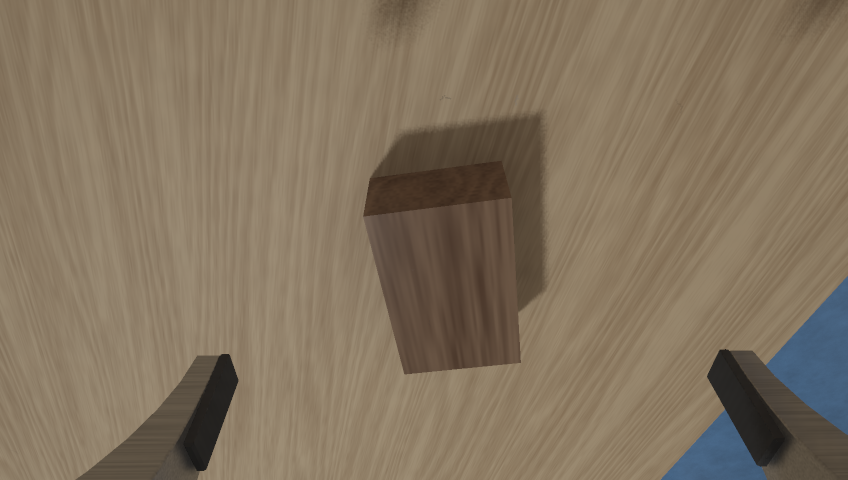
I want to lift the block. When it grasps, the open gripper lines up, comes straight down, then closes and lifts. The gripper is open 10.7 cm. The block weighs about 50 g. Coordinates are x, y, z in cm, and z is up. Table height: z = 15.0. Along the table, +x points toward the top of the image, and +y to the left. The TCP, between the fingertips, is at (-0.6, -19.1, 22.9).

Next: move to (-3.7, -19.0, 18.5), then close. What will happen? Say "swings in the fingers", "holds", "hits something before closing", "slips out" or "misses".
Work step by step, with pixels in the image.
Open fingertips: (292, 326) and (615, 323)
Their height above the table: 3.5 cm
Way in: clear.
Between the pads: nothing. They close 1.1 cm short of it.
Answer: misses

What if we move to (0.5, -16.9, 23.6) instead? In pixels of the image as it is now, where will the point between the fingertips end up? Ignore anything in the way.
(368, 357)

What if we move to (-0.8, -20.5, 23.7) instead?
(538, 399)
